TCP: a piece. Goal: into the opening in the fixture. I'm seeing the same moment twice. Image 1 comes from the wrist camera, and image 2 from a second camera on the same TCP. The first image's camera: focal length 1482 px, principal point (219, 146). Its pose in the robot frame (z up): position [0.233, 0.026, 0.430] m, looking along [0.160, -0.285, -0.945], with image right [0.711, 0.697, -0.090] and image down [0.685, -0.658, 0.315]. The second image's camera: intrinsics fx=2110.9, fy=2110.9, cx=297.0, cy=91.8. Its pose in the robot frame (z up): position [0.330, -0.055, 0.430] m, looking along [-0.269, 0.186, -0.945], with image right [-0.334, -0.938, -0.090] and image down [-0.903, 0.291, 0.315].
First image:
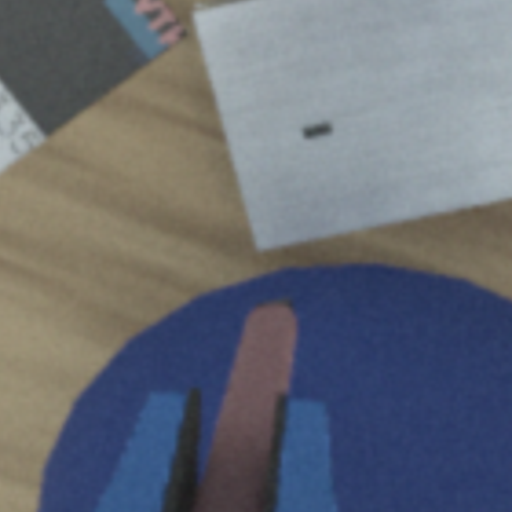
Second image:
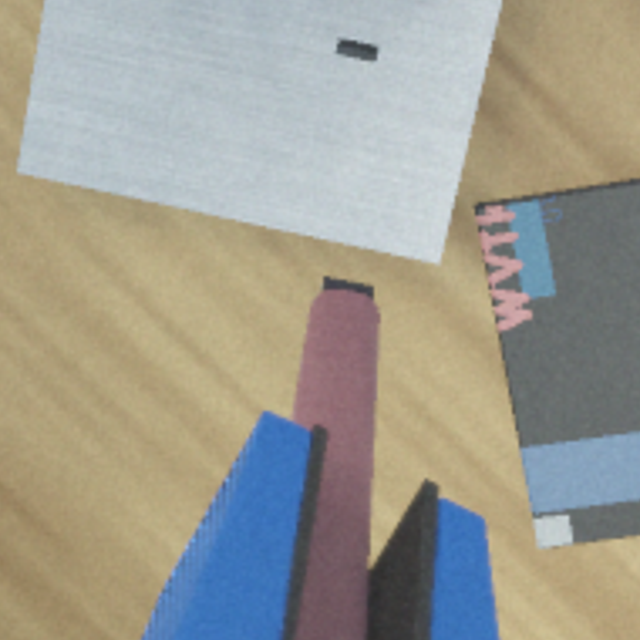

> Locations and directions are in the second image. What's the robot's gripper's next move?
Shift the piece 2.9 mm left. Then guide it straight in.
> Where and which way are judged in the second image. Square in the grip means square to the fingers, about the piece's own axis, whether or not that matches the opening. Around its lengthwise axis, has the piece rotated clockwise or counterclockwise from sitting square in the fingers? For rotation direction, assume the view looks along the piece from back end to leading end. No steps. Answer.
counterclockwise
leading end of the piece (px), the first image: (275, 305)
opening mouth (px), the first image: (317, 130)
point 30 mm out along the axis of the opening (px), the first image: (310, 205)
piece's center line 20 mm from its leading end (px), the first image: (257, 392)
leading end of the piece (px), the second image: (347, 288)
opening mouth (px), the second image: (357, 50)
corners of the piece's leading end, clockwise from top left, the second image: (324, 275), (374, 285), (370, 301), (320, 291)
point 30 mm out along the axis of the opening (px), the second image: (335, 153)
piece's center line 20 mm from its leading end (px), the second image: (333, 421)
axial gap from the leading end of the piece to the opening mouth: 57.9 mm
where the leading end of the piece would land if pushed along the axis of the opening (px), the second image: (386, 54)
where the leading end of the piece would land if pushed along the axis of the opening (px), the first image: (297, 136)
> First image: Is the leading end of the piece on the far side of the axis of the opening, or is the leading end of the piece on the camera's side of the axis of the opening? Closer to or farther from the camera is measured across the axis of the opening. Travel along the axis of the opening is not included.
far side
